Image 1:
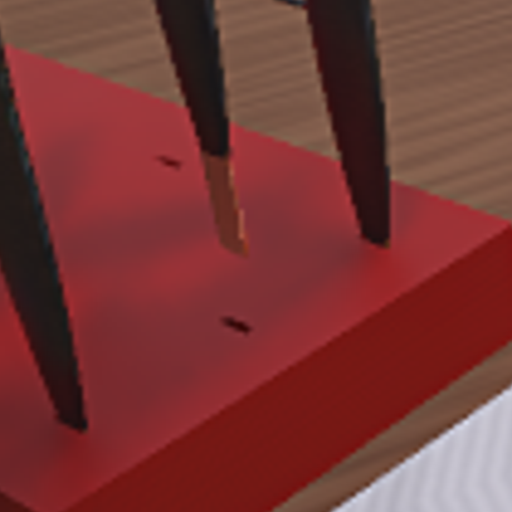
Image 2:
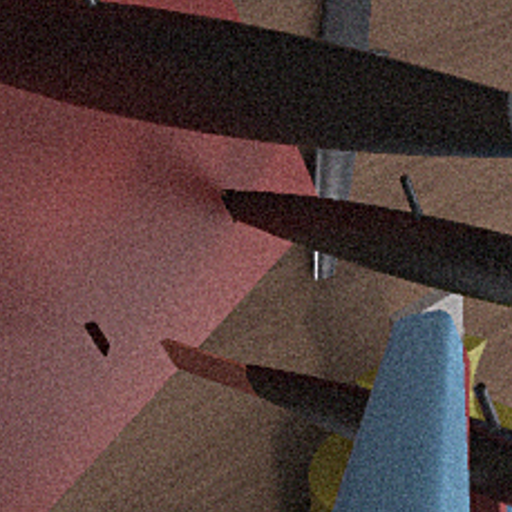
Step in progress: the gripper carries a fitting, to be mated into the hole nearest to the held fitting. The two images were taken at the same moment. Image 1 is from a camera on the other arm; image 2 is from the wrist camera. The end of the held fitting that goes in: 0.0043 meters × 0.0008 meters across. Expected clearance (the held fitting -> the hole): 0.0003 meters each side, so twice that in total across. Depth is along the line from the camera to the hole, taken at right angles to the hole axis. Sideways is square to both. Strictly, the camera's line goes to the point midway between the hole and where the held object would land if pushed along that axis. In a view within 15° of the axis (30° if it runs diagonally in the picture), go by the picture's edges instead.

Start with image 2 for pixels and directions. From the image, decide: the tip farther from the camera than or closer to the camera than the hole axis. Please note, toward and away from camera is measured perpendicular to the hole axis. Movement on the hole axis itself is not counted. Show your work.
Image 2: tip at (168, 350), hole at (98, 337)
Image 1: tip at (236, 252), hole at (236, 325)
Let g be the gap along the axis, d the offset away from image 2's camera, and s the offset downward in image 2
s ≈ -1.0 mm
In image 2 it looks 6.6 mm out along the axis: 0.67 g + 0.74 d = 6.6
In image 1 it looks 7.5 mm out along the axis: 0.86 g - 0.23 d - 0.46 s = 7.5
Solving: g = 8.5 mm, d = 1.2 mm
Answer: farther
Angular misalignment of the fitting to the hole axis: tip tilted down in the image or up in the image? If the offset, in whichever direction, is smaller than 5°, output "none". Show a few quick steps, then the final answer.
Tip at (168, 350)
30 mm back along its center line: (412, 434)
If it were straight, that would be at (412, 434)
The difference has a component of 0.0 px up in the image
At about 12.17 px/mm, that's 0.0 / 12.17 = 0.0 mm
Its tail end leans asin(0.0 / 30) = 0° that way
Answer: none
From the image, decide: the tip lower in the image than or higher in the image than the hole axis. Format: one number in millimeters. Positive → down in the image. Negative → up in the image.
-1.0
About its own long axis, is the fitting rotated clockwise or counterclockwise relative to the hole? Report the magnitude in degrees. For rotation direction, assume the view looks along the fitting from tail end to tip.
0°
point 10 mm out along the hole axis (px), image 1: (219, 244)
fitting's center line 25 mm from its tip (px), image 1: (189, 31)
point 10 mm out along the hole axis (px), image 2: (166, 361)
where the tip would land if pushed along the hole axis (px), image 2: (111, 331)
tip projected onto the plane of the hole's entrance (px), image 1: (251, 320)
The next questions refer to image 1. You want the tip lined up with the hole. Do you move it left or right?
left
